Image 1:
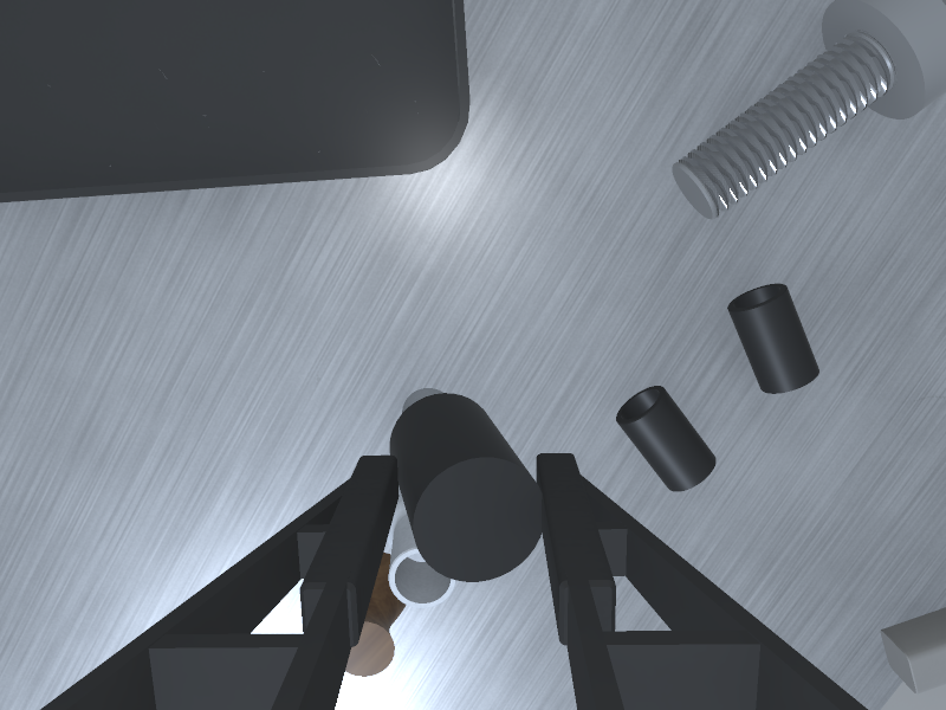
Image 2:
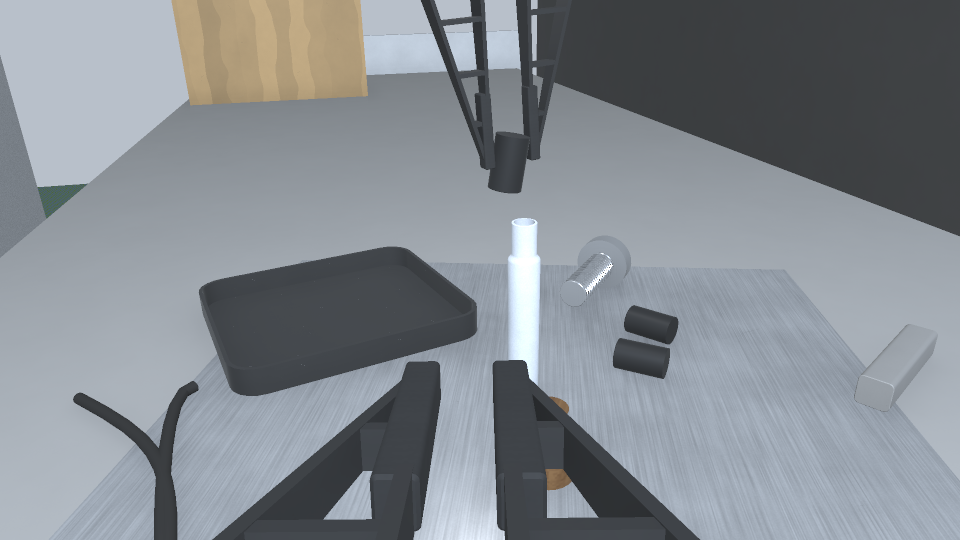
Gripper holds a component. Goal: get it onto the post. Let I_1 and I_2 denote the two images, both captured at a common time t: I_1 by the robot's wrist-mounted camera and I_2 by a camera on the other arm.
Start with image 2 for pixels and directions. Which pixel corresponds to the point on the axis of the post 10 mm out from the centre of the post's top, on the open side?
[524, 202]

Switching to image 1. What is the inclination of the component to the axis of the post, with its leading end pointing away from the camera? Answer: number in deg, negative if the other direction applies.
-1

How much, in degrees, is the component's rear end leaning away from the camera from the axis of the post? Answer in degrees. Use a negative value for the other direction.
+1

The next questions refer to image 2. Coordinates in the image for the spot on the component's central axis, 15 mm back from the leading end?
[508, 161]

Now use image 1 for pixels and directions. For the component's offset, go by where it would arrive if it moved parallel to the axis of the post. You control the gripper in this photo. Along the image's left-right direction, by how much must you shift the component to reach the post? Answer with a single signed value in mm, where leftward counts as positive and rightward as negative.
+3 mm

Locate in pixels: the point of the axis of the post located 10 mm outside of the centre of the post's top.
[421, 607]

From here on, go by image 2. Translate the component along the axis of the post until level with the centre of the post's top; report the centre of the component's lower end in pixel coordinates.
[504, 205]

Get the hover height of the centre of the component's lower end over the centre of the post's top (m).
0.009

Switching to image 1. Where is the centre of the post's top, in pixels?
[422, 578]

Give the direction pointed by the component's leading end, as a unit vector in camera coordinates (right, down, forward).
[-0.21, -0.25, 0.95]

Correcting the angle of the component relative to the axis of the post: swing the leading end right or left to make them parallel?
right

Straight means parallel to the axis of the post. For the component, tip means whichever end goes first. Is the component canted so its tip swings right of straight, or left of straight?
Left

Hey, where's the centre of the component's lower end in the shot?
[442, 443]

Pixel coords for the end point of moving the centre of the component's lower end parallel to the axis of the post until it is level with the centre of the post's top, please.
[442, 426]

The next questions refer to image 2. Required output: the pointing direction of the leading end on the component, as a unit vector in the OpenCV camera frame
[-0.14, 0.93, 0.34]

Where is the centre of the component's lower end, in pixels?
[504, 189]

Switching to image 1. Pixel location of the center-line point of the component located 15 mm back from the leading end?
[460, 479]

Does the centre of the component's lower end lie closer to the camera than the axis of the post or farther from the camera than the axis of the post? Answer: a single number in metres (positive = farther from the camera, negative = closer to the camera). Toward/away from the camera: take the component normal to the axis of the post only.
-0.030

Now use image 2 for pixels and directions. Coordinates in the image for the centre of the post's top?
[524, 222]

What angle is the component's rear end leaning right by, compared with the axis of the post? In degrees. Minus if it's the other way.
+9

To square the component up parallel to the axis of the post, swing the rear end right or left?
left

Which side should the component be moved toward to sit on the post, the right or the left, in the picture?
right

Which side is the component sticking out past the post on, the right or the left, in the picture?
left
